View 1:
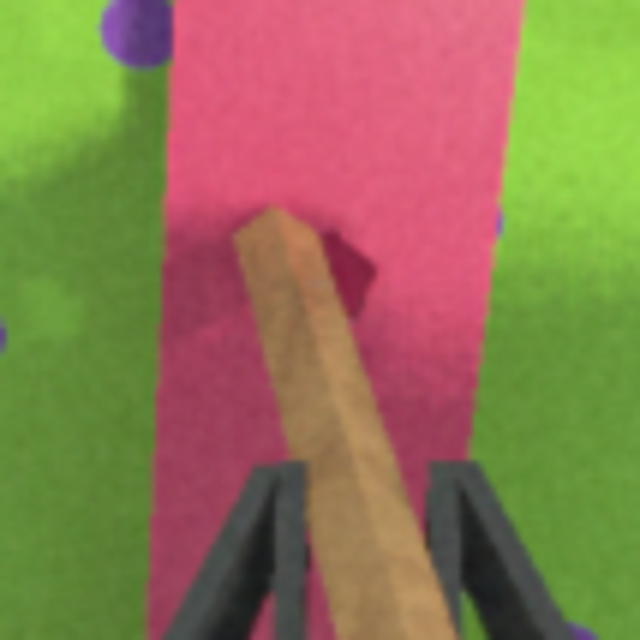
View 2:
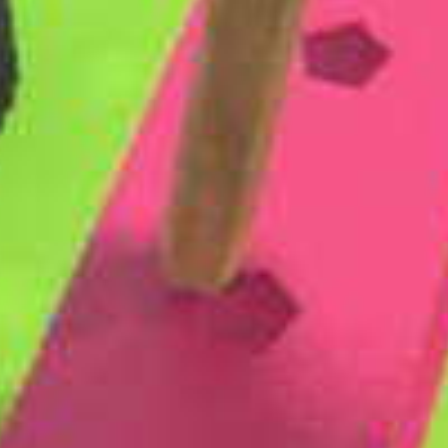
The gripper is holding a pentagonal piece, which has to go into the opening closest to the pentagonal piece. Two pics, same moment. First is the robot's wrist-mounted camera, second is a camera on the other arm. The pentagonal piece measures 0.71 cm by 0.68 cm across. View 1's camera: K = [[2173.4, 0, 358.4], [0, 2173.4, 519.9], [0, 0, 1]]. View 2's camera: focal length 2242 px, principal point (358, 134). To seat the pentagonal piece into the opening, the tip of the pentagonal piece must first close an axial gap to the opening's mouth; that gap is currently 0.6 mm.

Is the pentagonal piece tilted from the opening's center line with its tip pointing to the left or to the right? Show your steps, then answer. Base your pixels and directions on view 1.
Tip at (274, 244)
50 mm back along its center line: (355, 515)
If it were straight, that would be at (249, 512)
The difference has a component of 106.1 px to the right
At about 14.74 px/mm, that's 106.1 / 14.74 = 7.2 mm
Its tail end leans asin(7.2 / 50) = 8° that way, so its tip points to the left
=> left
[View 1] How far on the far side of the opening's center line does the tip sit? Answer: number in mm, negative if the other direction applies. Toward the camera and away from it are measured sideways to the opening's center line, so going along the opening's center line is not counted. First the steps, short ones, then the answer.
View 1: tip at (274, 244), opening at (328, 279)
View 2: tip at (199, 261), opening at (246, 308)
Let g be the gap along the axis, d the offset away from view 1's camera, and s the offset to the right in view 1
s ≈ -5.0 mm
In view 1 it looks -2.9 mm out along the axis: 0.37 g + 0.93 d + 0.03 s = -2.9
In view 2 it looks 3.9 mm out along the axis: 0.59 g - 0.77 d - 0.22 s = 3.9
Solving: g = 0.6 mm, d = -3.2 mm
=> -3.2
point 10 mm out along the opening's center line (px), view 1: (327, 323)
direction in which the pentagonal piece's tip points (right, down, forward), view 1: [-0.14, -0.48, 0.87]
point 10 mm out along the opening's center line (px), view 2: (247, 232)
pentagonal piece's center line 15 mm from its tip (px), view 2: (223, 149)
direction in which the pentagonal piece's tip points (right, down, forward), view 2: [-0.18, 0.62, 0.77]
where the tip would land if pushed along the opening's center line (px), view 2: (199, 265)
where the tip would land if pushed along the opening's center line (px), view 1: (274, 242)
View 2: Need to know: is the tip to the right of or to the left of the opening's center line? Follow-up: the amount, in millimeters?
3.8 mm left
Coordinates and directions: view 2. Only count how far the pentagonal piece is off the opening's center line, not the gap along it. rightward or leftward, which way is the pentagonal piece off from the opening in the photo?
leftward
